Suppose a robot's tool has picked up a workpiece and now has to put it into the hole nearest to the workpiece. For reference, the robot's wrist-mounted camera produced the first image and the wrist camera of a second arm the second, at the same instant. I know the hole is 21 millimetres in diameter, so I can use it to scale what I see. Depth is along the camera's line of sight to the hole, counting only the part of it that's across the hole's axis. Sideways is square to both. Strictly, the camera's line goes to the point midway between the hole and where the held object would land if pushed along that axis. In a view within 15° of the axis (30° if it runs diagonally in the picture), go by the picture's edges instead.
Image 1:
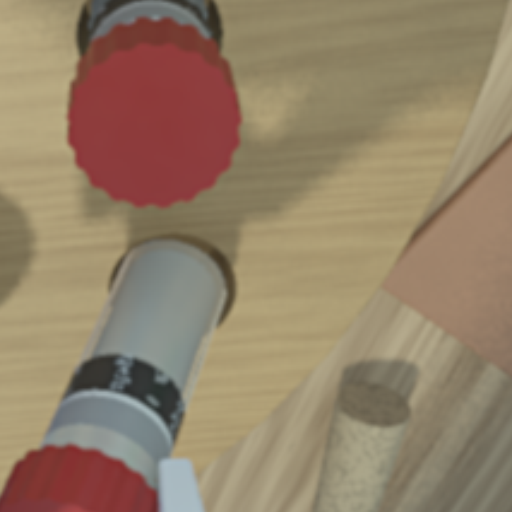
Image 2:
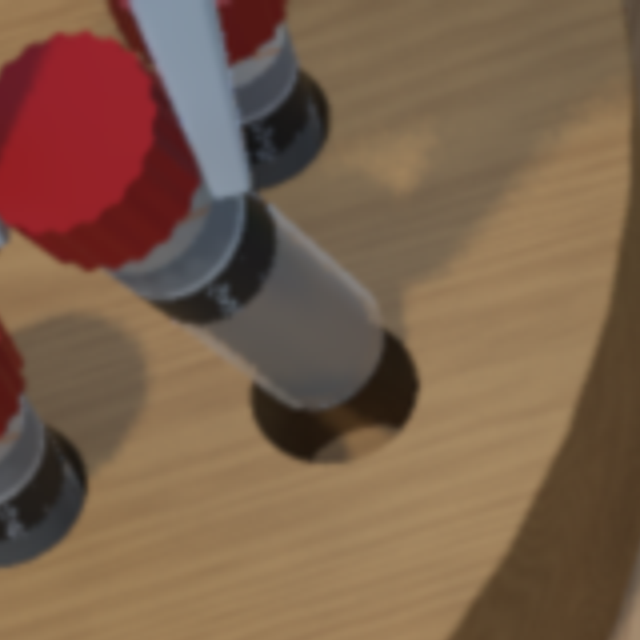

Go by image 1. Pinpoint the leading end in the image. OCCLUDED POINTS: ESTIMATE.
[174, 280]
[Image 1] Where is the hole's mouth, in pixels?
[172, 290]
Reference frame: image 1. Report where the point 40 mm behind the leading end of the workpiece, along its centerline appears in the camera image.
[102, 461]
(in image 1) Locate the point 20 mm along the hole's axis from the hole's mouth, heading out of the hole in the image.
[177, 360]
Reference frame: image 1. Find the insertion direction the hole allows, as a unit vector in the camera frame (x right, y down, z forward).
[0.00, -0.58, 0.81]
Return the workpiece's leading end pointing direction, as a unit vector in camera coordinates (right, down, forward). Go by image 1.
[0.27, -0.67, 0.70]
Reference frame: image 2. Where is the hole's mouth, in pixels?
[334, 390]
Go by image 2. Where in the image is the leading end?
[322, 344]
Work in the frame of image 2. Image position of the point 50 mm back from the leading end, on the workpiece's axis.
[97, 161]
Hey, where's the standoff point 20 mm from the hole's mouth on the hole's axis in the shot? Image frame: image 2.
[296, 293]
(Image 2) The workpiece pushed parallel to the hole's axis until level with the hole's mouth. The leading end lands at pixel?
[329, 362]
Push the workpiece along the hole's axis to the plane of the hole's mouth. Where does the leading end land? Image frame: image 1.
[173, 268]
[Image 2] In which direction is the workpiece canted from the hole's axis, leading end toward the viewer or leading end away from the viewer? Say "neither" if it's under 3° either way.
Away
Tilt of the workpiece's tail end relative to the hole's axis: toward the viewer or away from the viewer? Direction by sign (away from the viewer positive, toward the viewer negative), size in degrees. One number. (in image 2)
-6
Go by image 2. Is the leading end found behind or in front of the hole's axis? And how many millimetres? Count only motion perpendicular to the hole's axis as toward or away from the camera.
Behind, 4.1 mm
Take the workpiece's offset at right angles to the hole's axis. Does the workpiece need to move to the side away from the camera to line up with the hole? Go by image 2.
No
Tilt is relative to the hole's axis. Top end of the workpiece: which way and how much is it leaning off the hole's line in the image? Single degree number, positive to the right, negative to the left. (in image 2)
-17°
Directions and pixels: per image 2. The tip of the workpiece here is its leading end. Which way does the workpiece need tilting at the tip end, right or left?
Left
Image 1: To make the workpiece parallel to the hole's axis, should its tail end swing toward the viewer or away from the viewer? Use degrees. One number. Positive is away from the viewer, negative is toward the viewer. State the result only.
-7
